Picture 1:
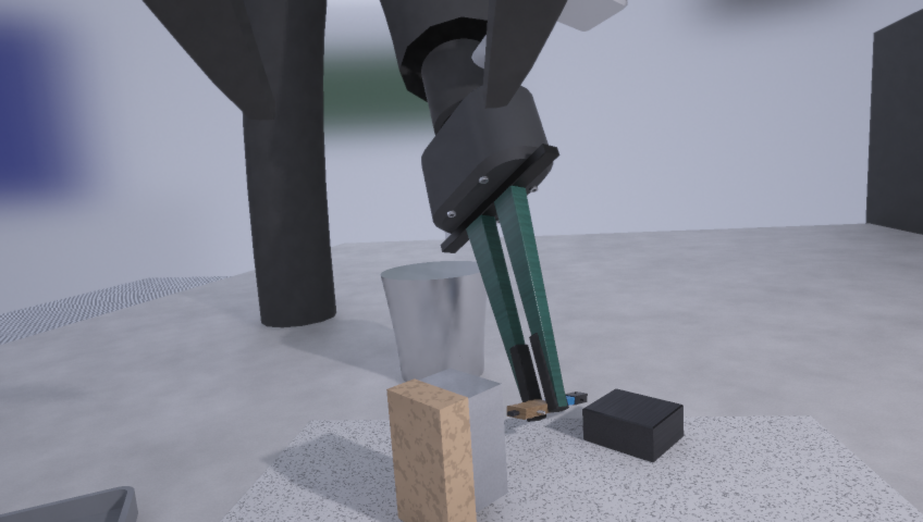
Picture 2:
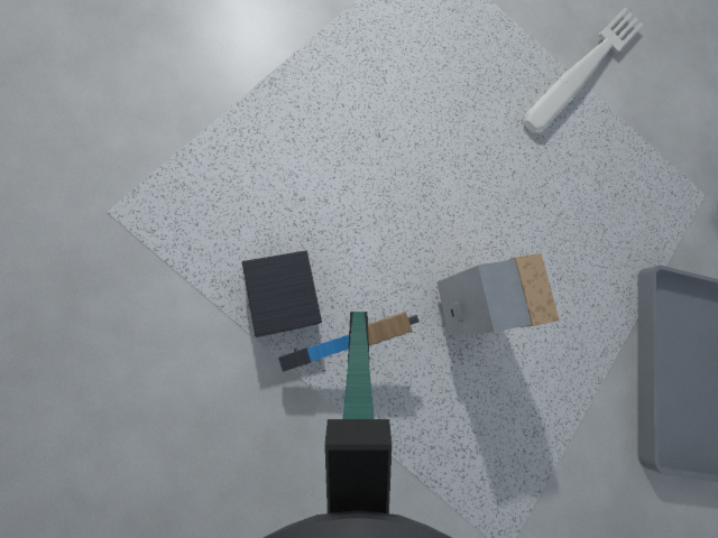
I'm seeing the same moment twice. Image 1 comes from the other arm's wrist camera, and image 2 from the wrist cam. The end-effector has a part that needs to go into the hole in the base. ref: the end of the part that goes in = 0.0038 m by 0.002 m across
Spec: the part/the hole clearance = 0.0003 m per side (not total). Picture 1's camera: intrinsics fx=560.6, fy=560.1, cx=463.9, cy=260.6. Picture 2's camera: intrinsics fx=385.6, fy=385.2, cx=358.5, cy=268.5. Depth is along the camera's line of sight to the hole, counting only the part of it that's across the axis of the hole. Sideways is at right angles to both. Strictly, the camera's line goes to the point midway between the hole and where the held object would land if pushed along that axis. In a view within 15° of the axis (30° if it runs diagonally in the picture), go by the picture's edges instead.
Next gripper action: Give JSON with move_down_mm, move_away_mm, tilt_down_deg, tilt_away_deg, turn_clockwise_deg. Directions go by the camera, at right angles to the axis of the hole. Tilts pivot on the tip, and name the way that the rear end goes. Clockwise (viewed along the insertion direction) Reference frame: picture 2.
{"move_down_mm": 0.6, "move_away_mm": 3.0, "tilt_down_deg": -8, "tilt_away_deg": -14, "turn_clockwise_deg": -3}

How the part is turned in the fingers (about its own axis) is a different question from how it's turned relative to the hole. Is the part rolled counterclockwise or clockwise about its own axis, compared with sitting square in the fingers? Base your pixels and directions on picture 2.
Counterclockwise

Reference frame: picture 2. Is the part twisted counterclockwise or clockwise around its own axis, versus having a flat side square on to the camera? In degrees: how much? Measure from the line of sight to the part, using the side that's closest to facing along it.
Hard to tell from this view: probably between 24° clockwise and 39° counterclockwise. I'd look again from closer, or from another side.
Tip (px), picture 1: [510, 414]
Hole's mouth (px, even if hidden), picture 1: [478, 436]
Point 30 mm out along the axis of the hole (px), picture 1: [525, 411]
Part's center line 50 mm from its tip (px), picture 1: [565, 400]
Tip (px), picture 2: [418, 318]
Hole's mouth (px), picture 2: [452, 313]
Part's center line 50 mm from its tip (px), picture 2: [317, 352]
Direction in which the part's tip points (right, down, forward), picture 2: [0.95, -0.31, 0.02]
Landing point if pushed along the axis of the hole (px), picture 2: [454, 311]
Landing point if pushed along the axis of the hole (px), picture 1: [479, 429]

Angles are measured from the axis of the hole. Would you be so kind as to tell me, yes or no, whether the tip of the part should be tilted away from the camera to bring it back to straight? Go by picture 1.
Yes

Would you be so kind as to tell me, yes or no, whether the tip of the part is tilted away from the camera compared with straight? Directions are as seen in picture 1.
No

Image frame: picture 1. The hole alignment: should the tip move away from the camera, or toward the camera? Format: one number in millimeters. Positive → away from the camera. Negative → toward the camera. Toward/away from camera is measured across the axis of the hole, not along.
2.1

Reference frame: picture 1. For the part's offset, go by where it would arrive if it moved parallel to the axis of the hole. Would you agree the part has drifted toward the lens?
Yes
